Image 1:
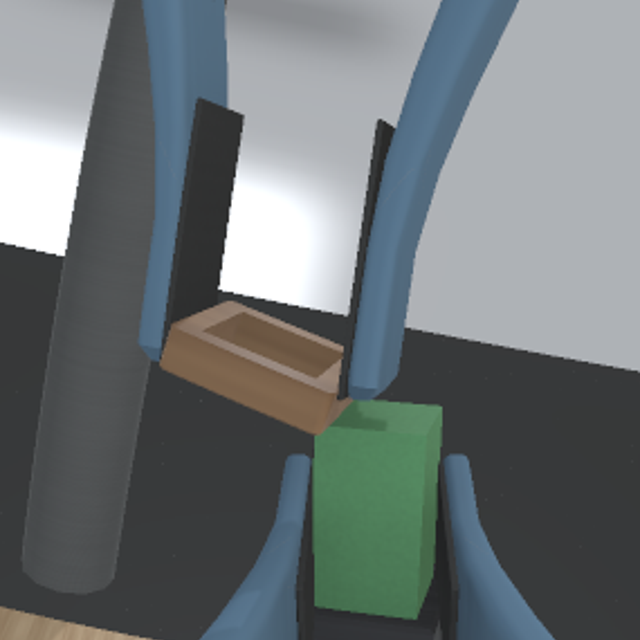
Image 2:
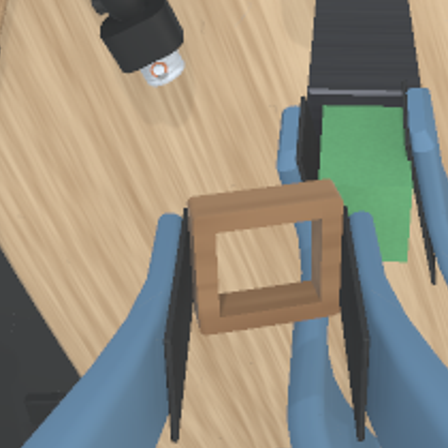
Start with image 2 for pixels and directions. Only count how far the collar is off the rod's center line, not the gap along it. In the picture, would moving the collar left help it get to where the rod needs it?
No
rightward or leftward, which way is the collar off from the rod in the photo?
leftward
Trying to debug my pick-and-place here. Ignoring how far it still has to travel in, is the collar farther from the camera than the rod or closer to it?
Farther
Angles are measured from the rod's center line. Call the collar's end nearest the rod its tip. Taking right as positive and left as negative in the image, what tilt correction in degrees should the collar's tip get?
17°
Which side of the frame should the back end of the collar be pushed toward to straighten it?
Left
